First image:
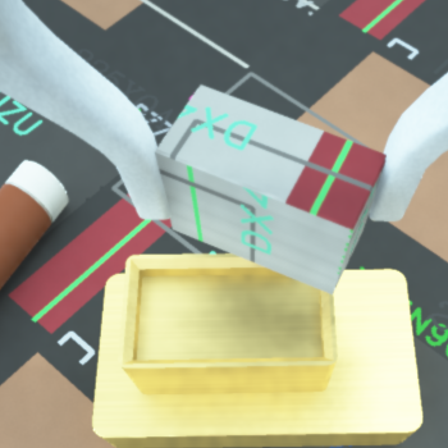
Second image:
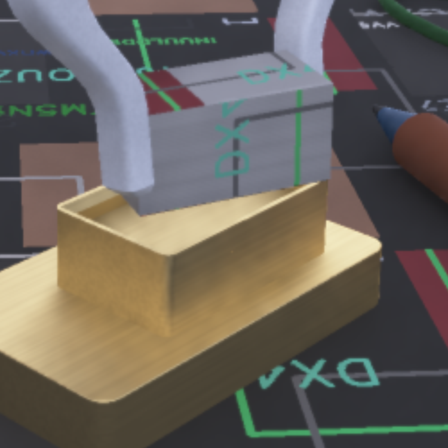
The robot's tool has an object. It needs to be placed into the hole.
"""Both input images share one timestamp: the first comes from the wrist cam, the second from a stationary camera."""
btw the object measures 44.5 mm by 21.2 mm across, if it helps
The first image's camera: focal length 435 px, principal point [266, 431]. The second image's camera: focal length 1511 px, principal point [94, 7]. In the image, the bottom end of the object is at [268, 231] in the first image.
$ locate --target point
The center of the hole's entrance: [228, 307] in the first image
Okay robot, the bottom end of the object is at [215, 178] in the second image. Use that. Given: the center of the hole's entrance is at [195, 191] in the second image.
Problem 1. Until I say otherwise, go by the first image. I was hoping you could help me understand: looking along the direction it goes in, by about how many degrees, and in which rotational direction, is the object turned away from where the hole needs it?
25° clockwise

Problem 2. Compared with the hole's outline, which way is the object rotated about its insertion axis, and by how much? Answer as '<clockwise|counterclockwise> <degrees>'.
clockwise 25

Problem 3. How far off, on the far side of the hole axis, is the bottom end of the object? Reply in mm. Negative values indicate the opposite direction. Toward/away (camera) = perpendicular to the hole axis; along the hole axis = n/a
14.5

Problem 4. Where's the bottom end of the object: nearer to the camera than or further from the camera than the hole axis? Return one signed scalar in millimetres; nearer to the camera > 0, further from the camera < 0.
-14.5

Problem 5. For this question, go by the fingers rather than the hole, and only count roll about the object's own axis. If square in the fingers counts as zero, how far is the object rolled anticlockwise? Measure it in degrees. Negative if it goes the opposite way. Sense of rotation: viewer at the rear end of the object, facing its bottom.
-24

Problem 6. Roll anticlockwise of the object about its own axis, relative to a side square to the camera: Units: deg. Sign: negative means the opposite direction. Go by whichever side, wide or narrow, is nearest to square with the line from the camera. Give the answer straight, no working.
-22

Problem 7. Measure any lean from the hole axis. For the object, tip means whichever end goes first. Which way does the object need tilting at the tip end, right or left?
Right

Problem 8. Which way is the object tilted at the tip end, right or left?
Left
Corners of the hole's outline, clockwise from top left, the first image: [137, 264], [320, 262], [325, 353], [130, 357]
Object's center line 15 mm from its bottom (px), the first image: [271, 184]
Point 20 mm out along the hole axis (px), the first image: [220, 260]
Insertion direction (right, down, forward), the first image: [0.00, 0.27, 0.96]
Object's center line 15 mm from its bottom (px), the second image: [216, 115]
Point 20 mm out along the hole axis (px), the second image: [197, 110]
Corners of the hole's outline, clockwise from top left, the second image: [72, 206], [220, 142], [313, 176], [167, 247]
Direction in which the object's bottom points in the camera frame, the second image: [0.02, 0.94, 0.33]
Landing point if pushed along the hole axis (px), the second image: [214, 226]
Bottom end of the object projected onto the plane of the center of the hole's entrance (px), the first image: [268, 260]
